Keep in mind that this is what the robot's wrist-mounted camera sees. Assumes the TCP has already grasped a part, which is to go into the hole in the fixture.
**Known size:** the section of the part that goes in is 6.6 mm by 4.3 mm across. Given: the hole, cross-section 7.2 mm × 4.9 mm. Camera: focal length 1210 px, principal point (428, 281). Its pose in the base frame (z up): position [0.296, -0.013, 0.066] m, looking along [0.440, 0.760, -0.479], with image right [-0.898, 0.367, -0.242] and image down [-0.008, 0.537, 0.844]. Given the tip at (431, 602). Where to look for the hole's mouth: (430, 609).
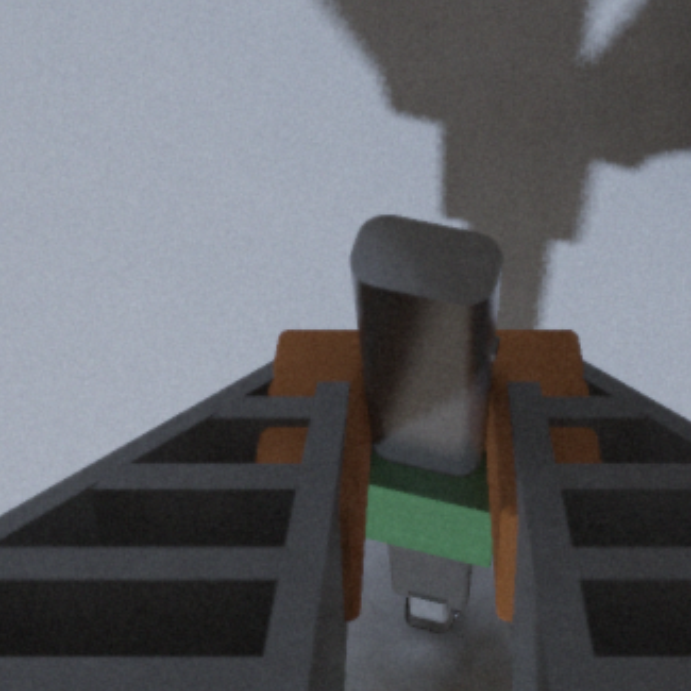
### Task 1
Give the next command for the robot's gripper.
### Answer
It's lined up and straight, so guide it straight in.
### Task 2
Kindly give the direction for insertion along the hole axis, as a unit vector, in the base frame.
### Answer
[0.38, 0.93, 0.00]
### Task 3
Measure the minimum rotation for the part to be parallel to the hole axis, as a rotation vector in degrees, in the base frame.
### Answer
[0, 0, 0]
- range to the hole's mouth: 15.6 cm
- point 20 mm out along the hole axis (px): (430, 561)
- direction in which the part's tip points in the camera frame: [0.01, 0.50, 0.87]
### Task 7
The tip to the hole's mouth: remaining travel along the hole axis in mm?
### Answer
Unclear when looking along the axis: about 0 to 13 mm. A side view would settle it.
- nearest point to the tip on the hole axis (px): (430, 601)
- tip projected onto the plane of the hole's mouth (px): (431, 610)
